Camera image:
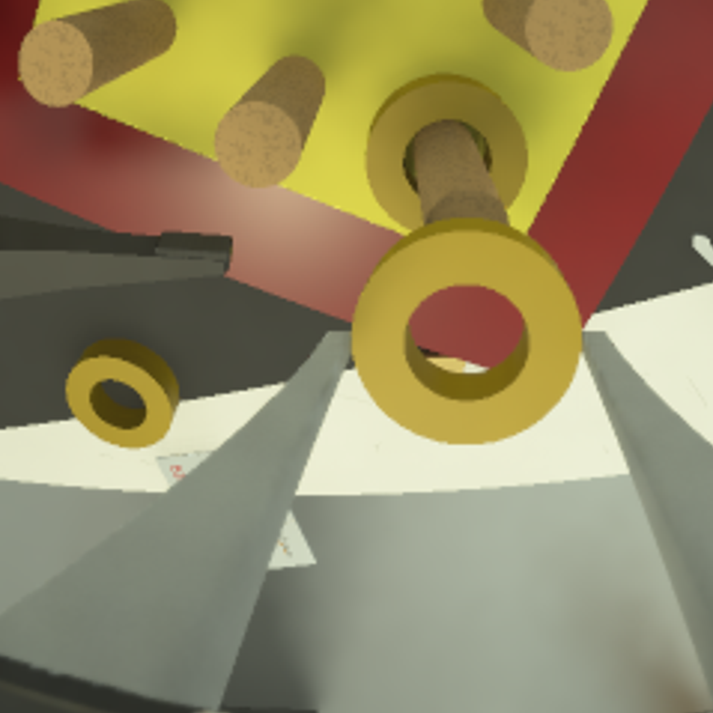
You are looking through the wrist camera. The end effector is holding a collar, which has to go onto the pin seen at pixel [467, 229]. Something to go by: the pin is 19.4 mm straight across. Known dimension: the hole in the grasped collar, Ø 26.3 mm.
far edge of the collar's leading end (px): (489, 412)
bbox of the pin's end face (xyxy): [425, 189, 509, 268]
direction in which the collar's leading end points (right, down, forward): [0.00, -0.19, 0.98]
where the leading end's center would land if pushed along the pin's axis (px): (462, 304)
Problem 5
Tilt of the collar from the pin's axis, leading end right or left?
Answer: right
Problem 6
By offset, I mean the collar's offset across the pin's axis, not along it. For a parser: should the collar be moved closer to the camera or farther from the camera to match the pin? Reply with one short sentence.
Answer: It should be moved closer to the camera.
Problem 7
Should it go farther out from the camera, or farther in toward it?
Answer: Farther in toward the camera, 18.4 mm.
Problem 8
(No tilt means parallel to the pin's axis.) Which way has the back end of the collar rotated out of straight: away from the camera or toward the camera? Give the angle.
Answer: Toward the camera, 13°
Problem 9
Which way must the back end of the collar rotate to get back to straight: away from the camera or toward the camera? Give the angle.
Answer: Away from the camera, 13°
